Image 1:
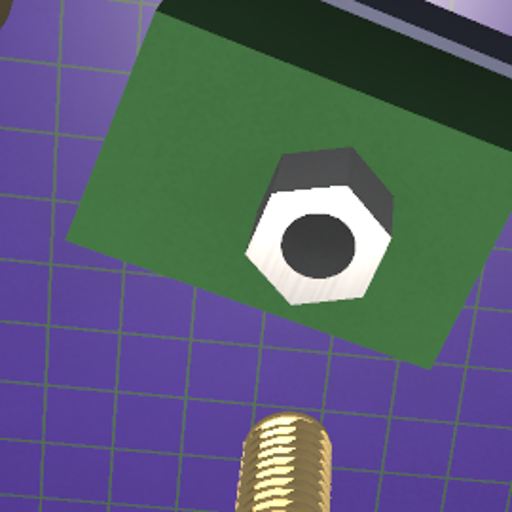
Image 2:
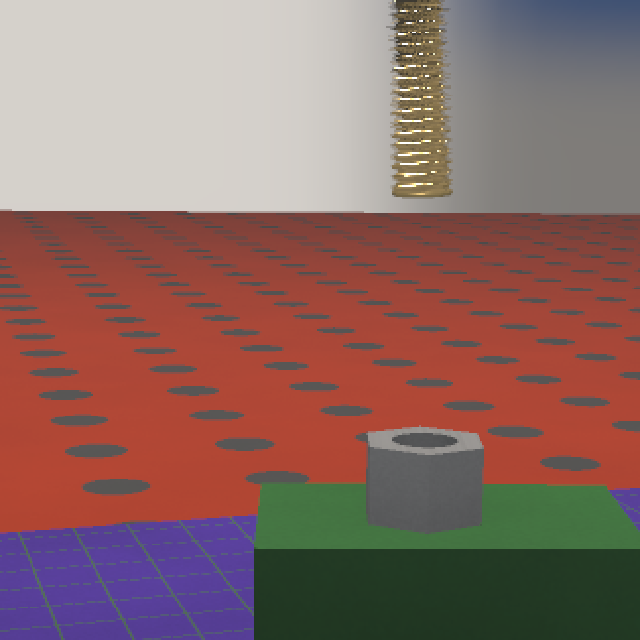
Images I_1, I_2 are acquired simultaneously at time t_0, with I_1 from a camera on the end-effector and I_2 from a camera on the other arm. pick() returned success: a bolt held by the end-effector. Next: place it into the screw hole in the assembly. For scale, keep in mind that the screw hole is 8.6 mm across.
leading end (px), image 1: (287, 445)
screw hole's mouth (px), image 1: (318, 246)
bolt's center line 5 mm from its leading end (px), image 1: (284, 483)
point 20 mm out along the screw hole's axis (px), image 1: (300, 349)
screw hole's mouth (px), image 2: (424, 440)
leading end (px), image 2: (422, 194)
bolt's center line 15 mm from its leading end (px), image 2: (419, 70)
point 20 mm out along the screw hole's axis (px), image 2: (428, 285)
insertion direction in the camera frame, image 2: [-0.03, 0.96, 0.27]
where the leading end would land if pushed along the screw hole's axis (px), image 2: (416, 436)
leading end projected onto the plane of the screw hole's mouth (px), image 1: (318, 265)

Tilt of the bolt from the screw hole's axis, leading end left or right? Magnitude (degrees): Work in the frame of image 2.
right, 3 degrees

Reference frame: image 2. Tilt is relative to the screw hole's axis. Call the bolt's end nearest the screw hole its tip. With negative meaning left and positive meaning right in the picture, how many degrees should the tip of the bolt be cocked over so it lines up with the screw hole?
-3°

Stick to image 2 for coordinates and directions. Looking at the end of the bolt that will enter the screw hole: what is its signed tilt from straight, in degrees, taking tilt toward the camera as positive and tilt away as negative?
-2°

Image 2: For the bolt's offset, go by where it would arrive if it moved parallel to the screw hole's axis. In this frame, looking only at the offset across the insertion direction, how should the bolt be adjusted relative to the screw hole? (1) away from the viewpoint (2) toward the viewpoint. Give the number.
2

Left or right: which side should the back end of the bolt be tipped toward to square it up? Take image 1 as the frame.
Left

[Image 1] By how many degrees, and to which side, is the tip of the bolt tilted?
3° to the left

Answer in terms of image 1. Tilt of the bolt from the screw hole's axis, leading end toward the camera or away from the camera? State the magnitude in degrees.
away, 1 degree
